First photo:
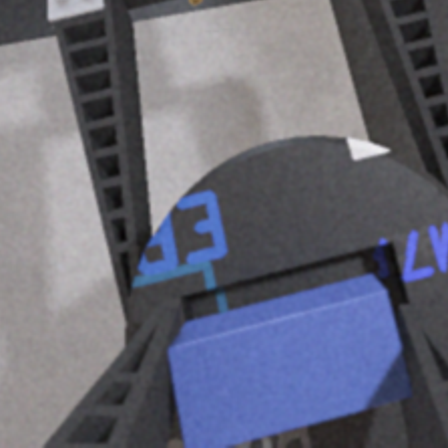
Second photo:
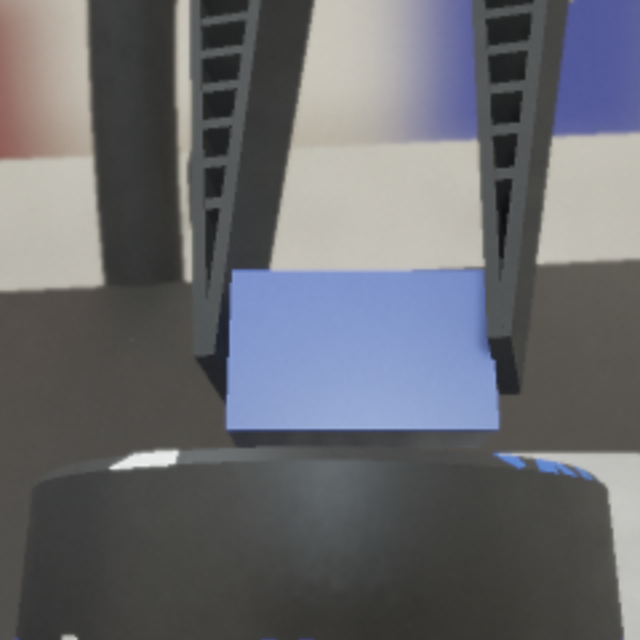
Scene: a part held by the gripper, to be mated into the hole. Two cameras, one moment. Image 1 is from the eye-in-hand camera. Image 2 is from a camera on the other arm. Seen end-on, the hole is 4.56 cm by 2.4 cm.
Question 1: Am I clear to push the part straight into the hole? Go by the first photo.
Yes. It's lined up and straight, so slide it straight in.
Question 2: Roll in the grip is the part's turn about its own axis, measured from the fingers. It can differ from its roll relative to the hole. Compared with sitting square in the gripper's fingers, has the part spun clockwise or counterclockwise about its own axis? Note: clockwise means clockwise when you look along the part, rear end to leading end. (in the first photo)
Counterclockwise
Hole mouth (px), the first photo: (301, 330)
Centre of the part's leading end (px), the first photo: (289, 342)
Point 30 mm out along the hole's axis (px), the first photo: (304, 367)
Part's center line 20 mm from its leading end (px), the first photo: (289, 367)
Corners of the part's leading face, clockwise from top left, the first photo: (186, 322), (371, 273), (394, 362), (203, 413)
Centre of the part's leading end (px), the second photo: (360, 439)
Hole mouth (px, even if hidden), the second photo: (342, 483)
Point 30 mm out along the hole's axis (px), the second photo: (341, 283)
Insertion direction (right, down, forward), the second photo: [0.00, 0.93, -0.37]
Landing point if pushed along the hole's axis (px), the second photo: (361, 483)
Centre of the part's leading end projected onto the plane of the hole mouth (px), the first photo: (289, 335)
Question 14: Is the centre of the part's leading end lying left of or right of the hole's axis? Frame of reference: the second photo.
Right
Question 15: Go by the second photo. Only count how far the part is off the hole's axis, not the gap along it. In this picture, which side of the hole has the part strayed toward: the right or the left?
It has strayed toward the right.
